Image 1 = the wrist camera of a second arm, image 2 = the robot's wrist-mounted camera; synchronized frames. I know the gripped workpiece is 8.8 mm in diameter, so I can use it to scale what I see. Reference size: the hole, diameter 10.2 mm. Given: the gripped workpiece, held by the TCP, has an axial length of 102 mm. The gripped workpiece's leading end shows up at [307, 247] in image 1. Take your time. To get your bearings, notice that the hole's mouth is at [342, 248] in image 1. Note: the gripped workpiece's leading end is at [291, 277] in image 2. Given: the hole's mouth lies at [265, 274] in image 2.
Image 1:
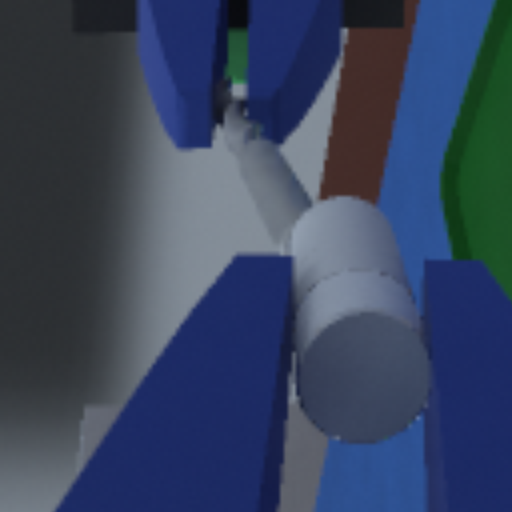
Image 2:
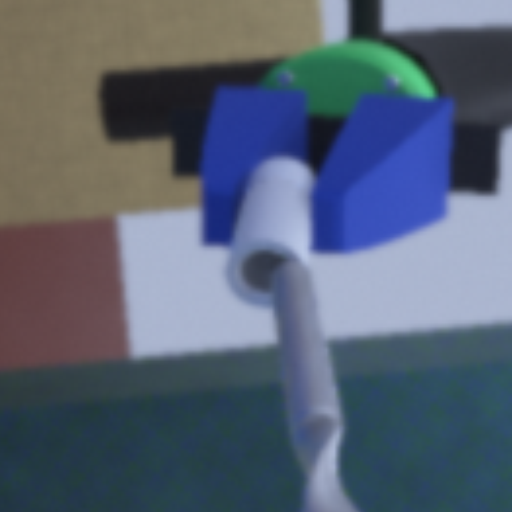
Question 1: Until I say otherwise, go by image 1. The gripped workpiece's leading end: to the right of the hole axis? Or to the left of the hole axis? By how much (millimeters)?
left, 5.3 mm
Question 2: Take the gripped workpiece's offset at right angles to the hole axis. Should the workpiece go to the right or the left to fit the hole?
It should go to the right.
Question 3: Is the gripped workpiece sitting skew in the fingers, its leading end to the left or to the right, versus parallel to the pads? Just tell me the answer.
right
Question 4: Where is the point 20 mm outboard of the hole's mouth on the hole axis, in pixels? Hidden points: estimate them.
[334, 203]
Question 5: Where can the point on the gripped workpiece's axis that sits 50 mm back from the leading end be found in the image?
[255, 152]
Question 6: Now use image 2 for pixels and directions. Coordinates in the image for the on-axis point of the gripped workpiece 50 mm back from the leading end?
[319, 448]
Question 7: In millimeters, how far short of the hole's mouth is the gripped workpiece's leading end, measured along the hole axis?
0.8 mm
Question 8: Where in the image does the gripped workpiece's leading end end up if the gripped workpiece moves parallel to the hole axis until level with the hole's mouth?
[291, 275]
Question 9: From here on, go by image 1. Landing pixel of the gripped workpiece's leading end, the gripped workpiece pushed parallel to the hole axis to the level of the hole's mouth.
[307, 249]
